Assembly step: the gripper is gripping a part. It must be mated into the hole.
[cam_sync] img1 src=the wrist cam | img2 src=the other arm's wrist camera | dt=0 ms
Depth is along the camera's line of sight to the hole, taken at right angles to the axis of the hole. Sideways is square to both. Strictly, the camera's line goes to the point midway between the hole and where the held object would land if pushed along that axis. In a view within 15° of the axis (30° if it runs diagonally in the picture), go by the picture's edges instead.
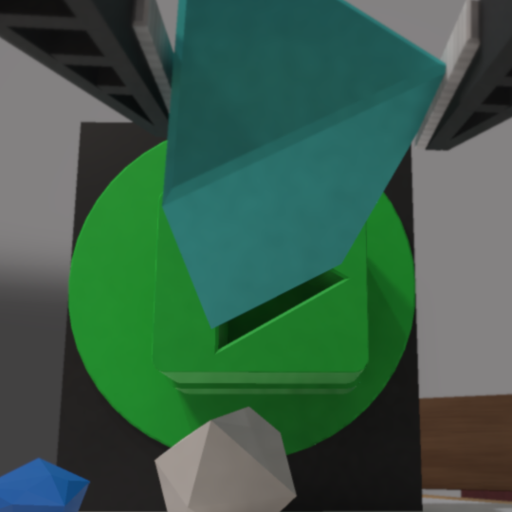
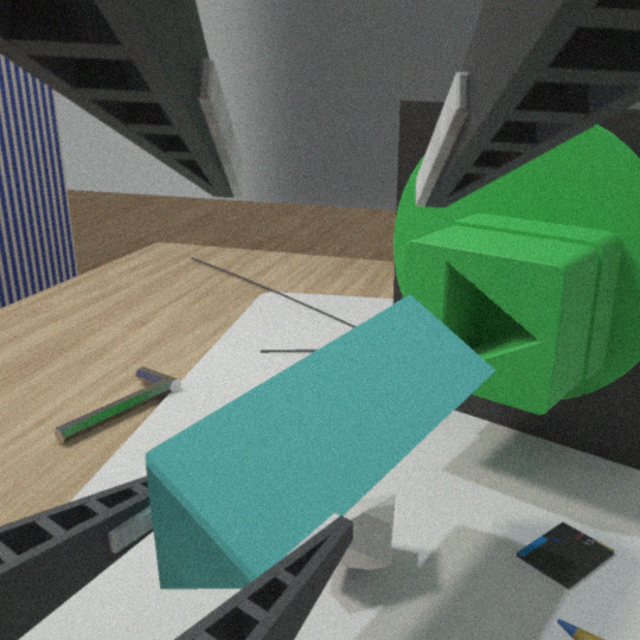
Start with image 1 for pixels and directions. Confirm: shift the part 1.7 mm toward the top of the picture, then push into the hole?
Not yet. Tilt the part's rear end 3 degrees to the left and 2 degrees toward the top of the picture, pivoting on its tip. Twist it 2 degrees anticlockwise, as seen from its rear end. Then make that move, and guide it straight in.
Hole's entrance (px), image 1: [261, 277]
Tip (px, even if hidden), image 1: [258, 259]
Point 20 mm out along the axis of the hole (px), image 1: [259, 263]
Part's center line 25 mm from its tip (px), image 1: [259, 240]
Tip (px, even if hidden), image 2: [436, 352]
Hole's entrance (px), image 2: [473, 325]
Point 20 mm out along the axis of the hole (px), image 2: [450, 339]
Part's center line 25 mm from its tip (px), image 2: [405, 376]
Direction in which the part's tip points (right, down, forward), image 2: [0.56, -0.32, 0.76]
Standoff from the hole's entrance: 31.3 mm
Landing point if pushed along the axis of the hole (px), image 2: [473, 329]
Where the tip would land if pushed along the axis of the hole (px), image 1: [261, 282]
